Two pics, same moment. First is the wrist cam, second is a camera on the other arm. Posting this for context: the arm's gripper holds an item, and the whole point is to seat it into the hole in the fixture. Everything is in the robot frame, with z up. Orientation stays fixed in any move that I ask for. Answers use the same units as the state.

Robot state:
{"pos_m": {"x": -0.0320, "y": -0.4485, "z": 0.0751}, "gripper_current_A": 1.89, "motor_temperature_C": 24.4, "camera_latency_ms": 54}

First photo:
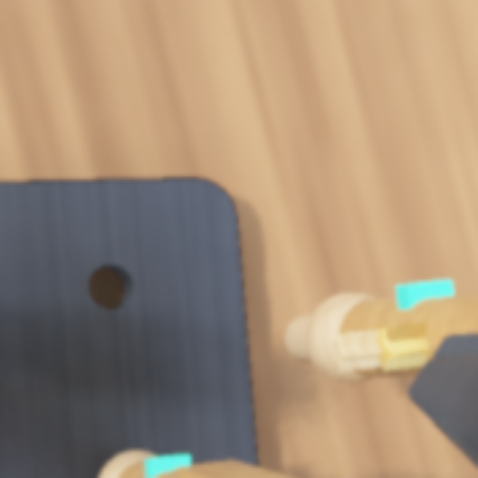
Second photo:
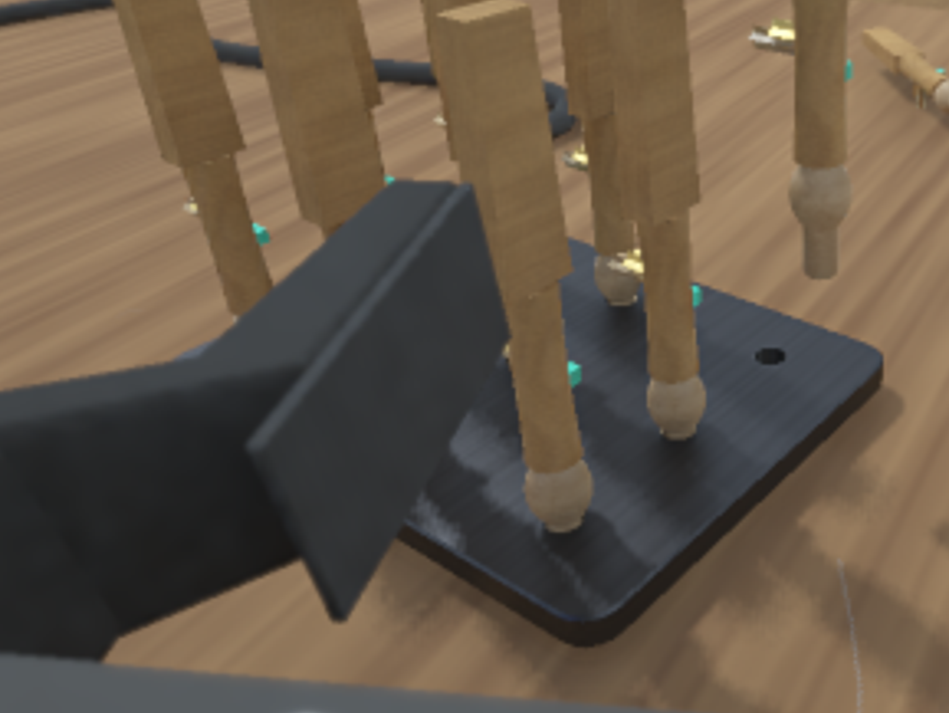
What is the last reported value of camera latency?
54 ms

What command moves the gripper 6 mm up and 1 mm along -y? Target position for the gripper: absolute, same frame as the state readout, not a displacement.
{"x": -0.0320, "y": -0.4495, "z": 0.0811}
